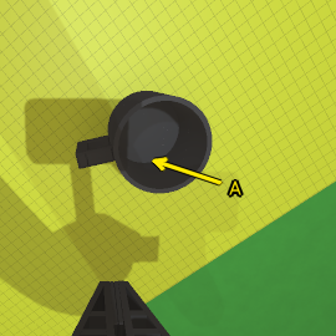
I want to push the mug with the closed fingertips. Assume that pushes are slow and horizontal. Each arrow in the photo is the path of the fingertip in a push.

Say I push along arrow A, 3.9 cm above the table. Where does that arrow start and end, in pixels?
From (219, 182) to (154, 160)

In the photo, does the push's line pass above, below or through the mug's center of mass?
Below it

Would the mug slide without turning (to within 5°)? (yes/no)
no
